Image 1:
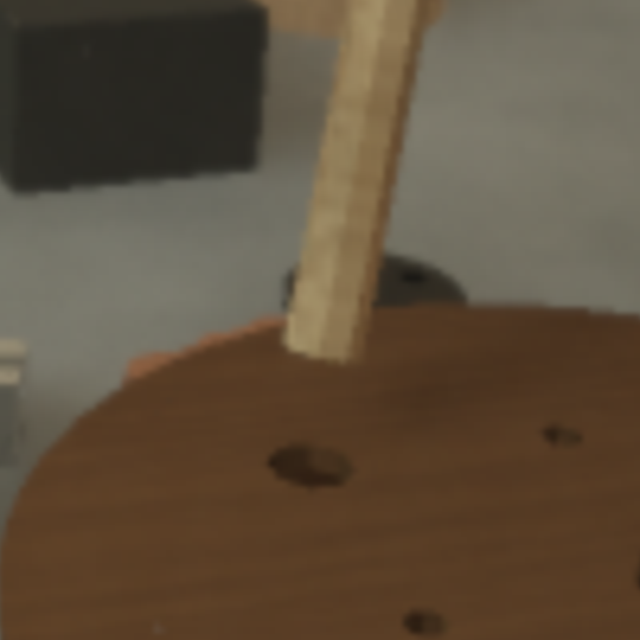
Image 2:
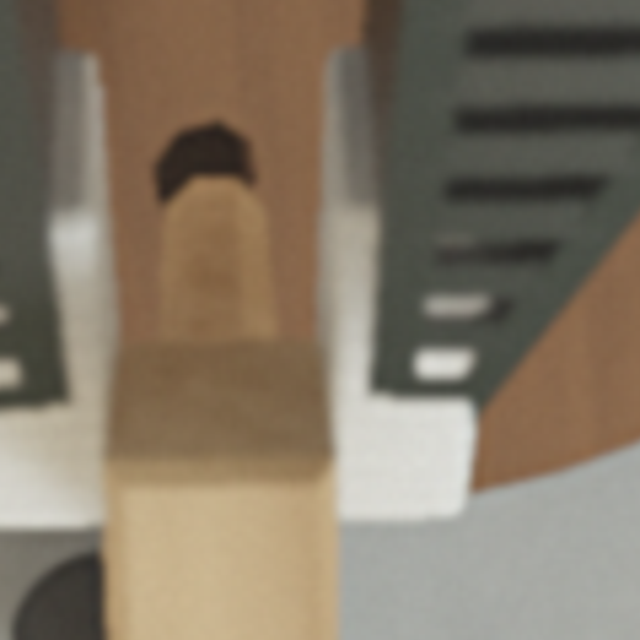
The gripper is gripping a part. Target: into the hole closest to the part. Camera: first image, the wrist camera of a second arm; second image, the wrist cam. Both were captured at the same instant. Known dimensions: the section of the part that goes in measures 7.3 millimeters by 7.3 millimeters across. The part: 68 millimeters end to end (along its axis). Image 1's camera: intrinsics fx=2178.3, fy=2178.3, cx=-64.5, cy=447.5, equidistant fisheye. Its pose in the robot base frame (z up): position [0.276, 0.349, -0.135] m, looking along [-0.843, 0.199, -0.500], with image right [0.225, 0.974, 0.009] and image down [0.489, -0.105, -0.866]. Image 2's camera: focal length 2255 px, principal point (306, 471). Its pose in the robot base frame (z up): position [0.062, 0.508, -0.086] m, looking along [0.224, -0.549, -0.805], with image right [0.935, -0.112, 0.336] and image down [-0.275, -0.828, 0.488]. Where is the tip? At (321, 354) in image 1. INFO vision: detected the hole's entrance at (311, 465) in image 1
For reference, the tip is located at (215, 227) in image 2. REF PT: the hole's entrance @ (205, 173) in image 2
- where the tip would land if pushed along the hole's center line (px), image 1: (311, 452)
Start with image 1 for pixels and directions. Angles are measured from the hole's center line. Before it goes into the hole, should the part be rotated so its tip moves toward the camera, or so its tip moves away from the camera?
It should be rotated so its tip moves away from the camera.
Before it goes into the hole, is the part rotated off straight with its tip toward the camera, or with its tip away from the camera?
It's rotated with its tip toward the camera.
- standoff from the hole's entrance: 11.3 mm
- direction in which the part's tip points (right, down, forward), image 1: [-0.17, 0.96, 0.20]
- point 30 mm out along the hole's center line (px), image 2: (335, 341)
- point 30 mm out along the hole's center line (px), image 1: (339, 193)
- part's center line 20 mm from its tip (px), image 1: (360, 158)
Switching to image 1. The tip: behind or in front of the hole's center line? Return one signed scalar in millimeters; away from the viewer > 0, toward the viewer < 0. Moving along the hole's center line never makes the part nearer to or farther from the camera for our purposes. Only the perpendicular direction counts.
+2.8
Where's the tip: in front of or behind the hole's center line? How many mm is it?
2.8 mm behind
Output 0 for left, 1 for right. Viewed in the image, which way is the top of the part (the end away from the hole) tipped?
1
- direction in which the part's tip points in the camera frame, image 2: [-0.04, -0.34, 0.94]
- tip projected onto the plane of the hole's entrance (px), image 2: (172, 169)
